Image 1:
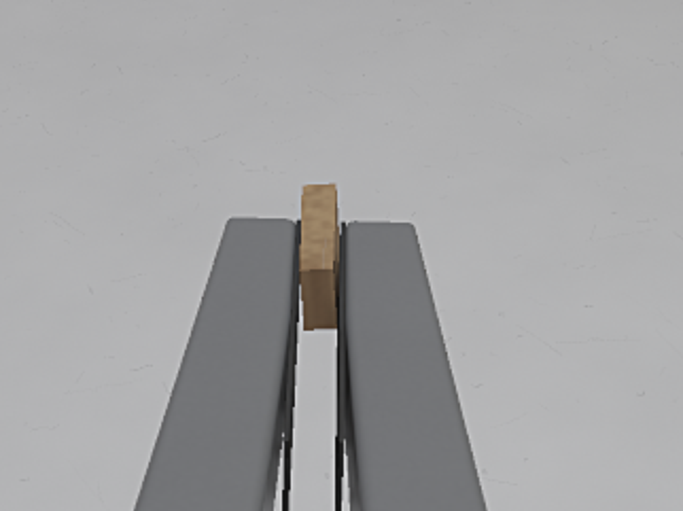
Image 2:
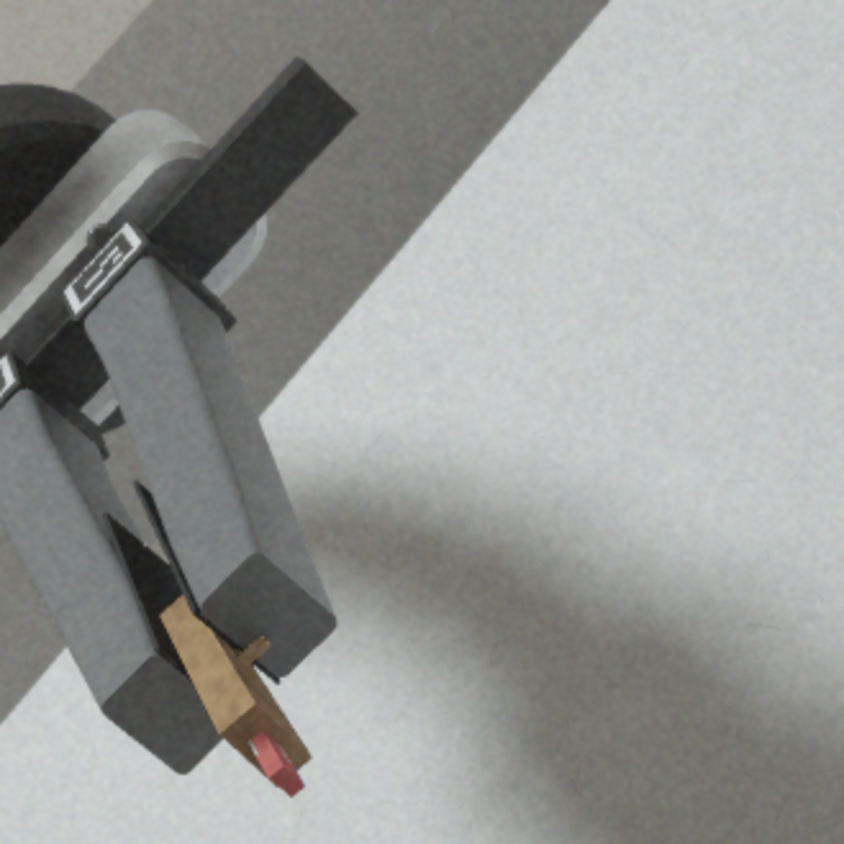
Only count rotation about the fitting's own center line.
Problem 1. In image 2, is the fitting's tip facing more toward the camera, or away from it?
Toward
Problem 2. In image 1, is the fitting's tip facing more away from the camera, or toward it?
Away
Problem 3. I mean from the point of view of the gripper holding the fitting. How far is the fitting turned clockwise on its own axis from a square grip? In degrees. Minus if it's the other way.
-5
